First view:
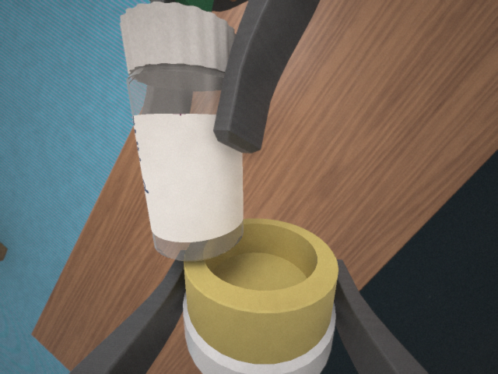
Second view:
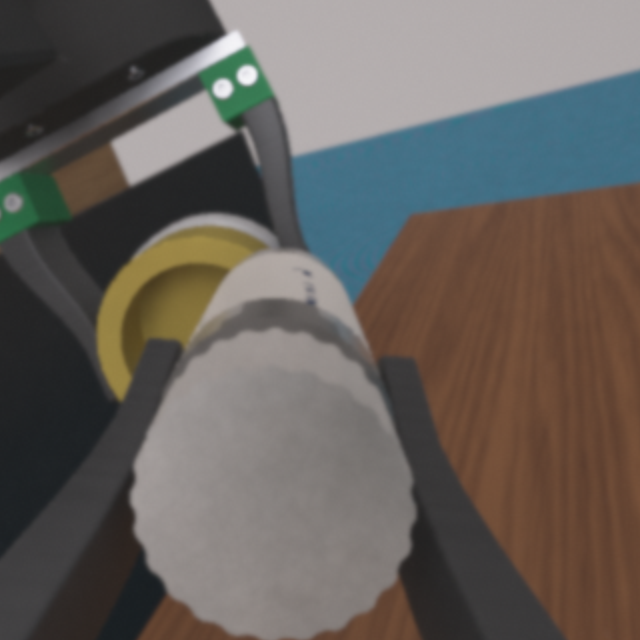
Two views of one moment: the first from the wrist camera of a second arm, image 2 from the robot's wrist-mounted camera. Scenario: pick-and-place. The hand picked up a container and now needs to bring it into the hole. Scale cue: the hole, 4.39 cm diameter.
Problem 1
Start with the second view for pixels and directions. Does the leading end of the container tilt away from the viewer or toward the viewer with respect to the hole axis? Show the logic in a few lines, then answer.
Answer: If it were straight, the container would be seen about 21° from end-on
It's seen about 18° from end-on
Its tail end leans 21 - 18 = 3° toward the viewer, so its leading end points away from the viewer
Answer: Away
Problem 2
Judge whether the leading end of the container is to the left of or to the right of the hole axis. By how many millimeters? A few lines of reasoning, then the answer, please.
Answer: Leading end at (281, 312), hole at (199, 342)
Gap along the axis ≈ 2.5 mm
Pushed straight in, it lands at (281, 308)
Its miss has a component of 70.6 px to the right
Scale that way ≈ 3.73 px/mm
Offset = 70.6 / 3.73 = 18.9 mm
Answer: Right, 18.9 mm
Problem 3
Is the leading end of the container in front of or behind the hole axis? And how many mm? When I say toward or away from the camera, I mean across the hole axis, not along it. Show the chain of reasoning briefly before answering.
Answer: The second view: leading end at (281, 312), hole at (199, 342)
The first view: leading end at (201, 236), hole at (259, 247)
Let g be the gap along the axis, d the offset away from the second view's camera, and s the offset to the right in the second view
s ≈ 18.9 mm
In the second view it looks -14.9 mm out along the axis: 0.44 g + 0.89 d - 0.14 s = -14.9
In the first view it looks 3.0 mm out along the axis: 0.85 g + 0.39 d + 0.36 s = 3.0
Solving: g = 2.4 mm, d = -14.9 mm
Answer: In front, 14.9 mm
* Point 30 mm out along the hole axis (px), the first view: (262, 173)
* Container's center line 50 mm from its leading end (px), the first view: (190, 105)
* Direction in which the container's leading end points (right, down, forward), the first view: [0.01, 0.96, 0.28]
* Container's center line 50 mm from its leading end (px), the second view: (275, 415)
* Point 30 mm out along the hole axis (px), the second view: (172, 403)
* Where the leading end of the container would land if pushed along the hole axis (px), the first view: (201, 242)
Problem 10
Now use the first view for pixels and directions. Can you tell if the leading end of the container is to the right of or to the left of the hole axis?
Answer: Left
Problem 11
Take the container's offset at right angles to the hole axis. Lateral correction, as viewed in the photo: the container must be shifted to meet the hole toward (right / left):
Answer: Right
